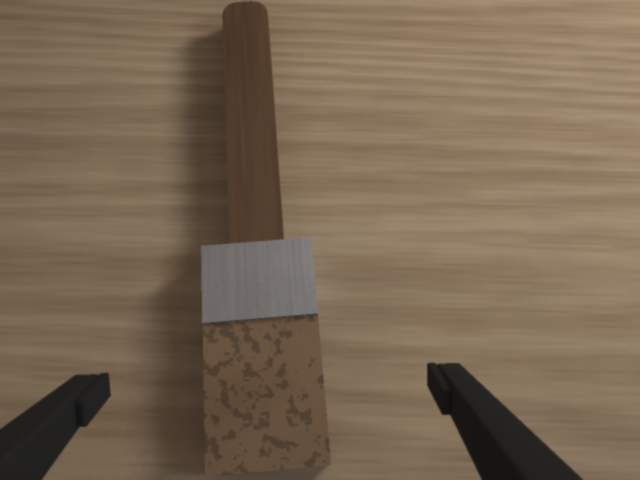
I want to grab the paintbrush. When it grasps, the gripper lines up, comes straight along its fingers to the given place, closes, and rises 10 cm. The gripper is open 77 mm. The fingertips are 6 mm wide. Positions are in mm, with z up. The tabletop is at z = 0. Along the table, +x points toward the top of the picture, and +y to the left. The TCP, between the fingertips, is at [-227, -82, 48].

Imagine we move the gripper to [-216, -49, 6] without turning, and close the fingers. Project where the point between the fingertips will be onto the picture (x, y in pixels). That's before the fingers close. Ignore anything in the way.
[179, 359]

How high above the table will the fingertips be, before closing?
6 mm

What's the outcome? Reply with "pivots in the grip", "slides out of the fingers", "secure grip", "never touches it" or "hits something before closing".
hits something before closing

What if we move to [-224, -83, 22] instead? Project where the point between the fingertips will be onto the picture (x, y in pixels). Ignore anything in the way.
[281, 379]

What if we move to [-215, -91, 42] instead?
[309, 333]

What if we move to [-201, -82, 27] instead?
[277, 298]
